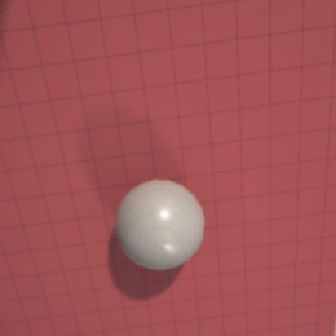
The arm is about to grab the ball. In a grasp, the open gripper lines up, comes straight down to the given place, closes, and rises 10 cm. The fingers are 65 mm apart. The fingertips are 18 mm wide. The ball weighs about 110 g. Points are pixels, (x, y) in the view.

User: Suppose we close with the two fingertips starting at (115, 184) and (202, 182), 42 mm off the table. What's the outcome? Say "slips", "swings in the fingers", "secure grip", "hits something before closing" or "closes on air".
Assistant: slips
